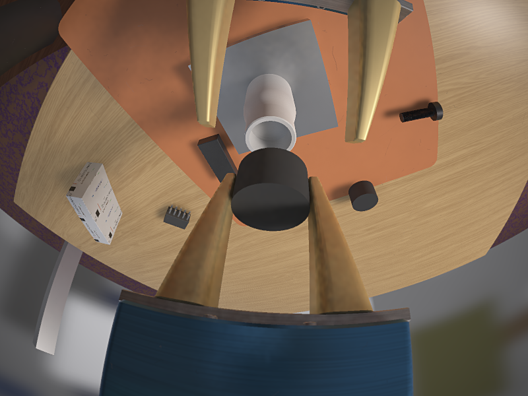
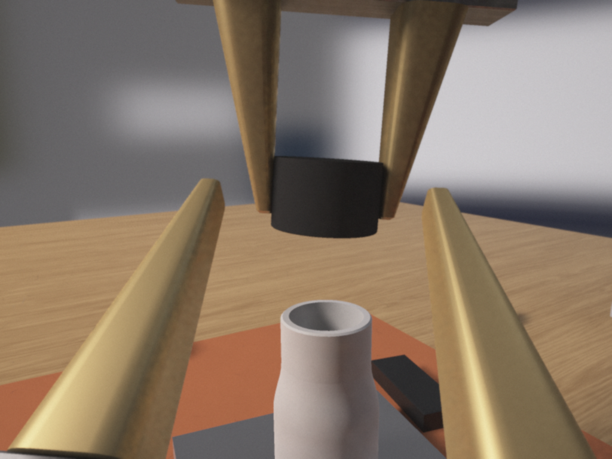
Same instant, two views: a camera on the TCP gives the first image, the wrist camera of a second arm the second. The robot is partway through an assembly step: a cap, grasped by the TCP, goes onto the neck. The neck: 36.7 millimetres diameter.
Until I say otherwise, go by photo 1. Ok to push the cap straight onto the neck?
Not yet. Tilt the cap's rear end 4° to the right, pivoting on its leading end. Move the cap 0.8 mm to the left and 0.7 mm nearer to the camera. Then guide it straight on.
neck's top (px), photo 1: [270, 139]
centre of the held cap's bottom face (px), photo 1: [272, 174]
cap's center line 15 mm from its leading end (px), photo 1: [271, 193]
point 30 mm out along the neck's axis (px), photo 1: [271, 167]
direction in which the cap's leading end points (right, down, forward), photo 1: [0.07, -0.77, 0.64]
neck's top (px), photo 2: [326, 315]
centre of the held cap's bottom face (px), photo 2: [323, 227]
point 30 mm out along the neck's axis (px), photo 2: [326, 242]
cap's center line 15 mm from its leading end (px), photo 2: [326, 189]
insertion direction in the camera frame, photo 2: [0.01, 0.98, 0.20]
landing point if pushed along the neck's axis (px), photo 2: [323, 314]
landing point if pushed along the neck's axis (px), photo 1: [271, 139]
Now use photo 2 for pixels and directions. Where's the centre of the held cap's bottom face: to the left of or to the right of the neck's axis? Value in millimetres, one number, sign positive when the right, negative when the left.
-0.9
